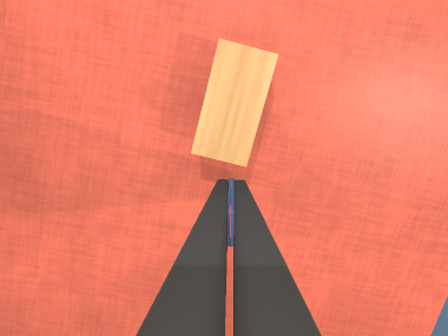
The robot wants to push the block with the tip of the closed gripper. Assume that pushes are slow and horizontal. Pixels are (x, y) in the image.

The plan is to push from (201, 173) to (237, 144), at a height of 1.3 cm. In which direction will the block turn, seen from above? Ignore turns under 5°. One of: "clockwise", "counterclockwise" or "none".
counterclockwise
